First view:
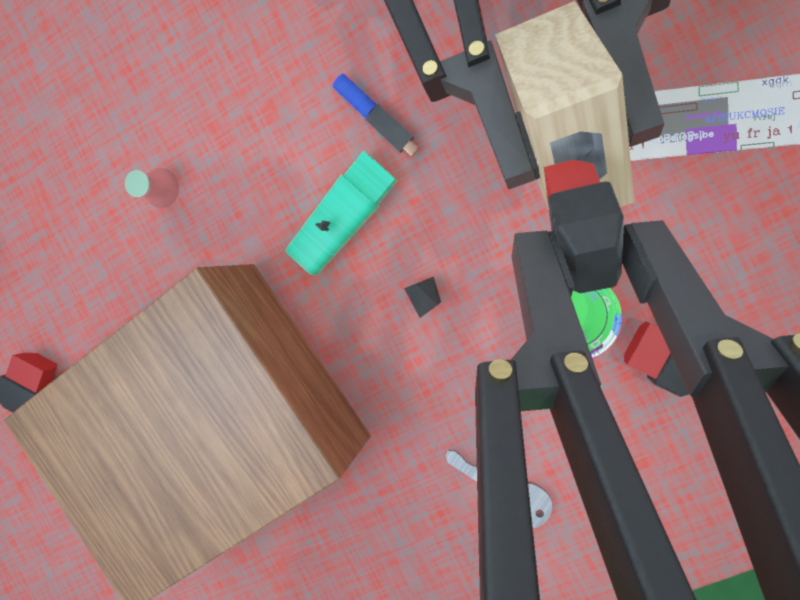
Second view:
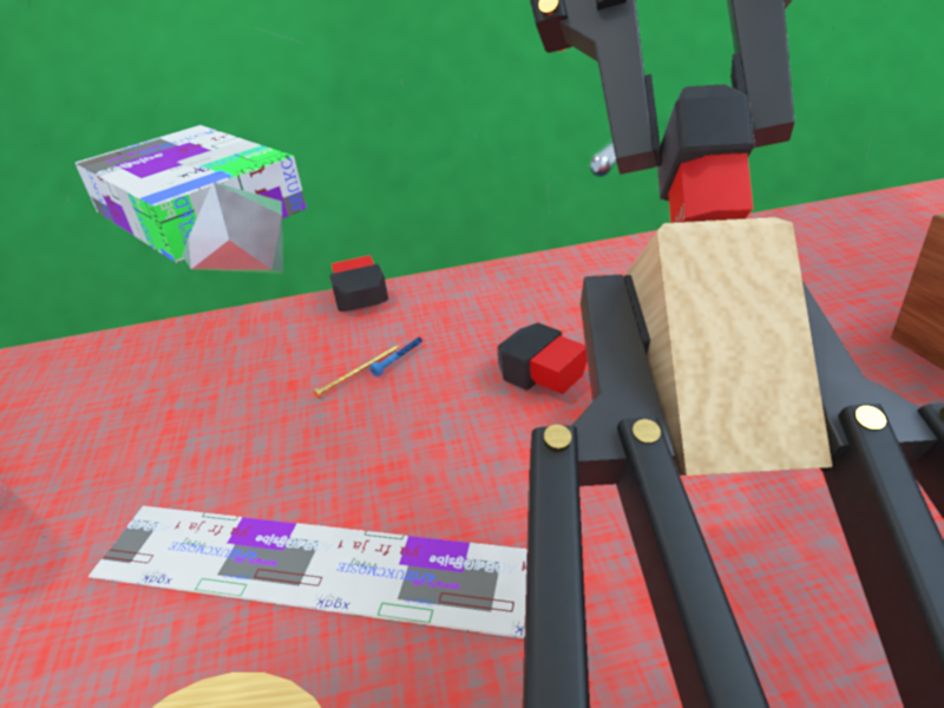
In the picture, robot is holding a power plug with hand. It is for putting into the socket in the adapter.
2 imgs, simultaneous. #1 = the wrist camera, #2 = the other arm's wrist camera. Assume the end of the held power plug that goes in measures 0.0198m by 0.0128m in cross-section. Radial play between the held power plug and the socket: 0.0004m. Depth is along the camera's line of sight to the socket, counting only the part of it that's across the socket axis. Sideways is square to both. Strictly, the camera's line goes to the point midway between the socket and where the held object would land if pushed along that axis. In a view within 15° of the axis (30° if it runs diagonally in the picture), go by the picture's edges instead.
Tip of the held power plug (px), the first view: (569, 187)
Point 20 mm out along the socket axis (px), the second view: (682, 168)
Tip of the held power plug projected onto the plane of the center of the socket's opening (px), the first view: (564, 174)
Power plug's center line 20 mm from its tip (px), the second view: (701, 148)
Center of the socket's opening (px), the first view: (580, 162)
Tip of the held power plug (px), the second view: (708, 230)
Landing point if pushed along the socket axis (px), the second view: (712, 257)
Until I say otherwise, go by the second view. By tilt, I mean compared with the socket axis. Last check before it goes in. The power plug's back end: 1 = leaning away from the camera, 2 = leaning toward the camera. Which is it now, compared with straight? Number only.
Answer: 1
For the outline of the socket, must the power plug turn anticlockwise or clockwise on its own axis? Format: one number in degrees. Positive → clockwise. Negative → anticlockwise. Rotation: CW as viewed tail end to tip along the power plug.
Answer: -5
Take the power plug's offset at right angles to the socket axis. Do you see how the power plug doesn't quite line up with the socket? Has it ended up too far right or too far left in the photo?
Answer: It's ended up too far right.
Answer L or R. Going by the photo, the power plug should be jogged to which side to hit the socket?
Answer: L
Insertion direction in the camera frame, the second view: [0.06, 0.98, -0.19]
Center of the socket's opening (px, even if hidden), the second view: (693, 255)
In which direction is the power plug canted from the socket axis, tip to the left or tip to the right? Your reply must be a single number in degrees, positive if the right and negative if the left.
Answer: -2
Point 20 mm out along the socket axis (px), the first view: (601, 209)
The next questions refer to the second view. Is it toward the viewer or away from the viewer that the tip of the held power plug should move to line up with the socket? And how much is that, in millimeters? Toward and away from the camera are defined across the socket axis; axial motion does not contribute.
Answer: 3.8 mm toward
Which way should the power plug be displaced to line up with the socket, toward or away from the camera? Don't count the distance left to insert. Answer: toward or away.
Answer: toward
